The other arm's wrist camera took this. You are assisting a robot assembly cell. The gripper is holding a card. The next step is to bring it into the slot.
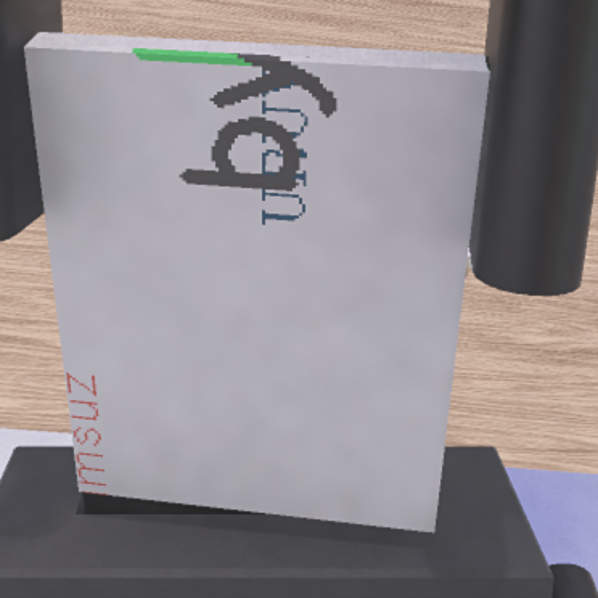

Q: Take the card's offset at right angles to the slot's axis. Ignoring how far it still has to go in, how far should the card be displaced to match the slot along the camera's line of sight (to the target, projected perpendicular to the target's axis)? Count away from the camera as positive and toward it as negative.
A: +3 mm
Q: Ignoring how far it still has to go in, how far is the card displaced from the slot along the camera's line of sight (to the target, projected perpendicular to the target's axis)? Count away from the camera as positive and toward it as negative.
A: -3 mm
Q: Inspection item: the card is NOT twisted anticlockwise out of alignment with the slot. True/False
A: True
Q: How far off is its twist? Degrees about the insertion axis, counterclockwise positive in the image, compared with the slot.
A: -9
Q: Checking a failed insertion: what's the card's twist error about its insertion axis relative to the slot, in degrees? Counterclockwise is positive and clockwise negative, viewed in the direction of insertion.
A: -9°
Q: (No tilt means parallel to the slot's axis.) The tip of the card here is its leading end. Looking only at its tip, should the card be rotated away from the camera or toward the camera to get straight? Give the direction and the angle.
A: Toward the camera, 12°
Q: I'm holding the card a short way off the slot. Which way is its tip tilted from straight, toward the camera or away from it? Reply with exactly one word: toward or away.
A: away
